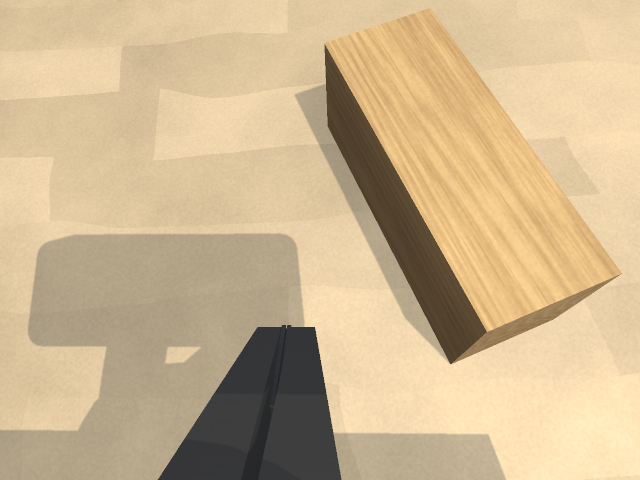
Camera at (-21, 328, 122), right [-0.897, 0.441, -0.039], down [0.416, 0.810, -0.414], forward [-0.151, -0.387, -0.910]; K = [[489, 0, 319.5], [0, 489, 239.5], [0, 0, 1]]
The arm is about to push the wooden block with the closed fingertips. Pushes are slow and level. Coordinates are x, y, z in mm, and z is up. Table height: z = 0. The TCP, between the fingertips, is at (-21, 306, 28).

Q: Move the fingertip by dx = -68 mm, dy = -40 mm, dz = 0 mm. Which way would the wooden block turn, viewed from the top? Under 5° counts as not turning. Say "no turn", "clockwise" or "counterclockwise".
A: clockwise

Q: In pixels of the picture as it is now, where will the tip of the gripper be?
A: (471, 75)

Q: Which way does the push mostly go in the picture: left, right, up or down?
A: up

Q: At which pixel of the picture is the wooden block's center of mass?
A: (440, 182)
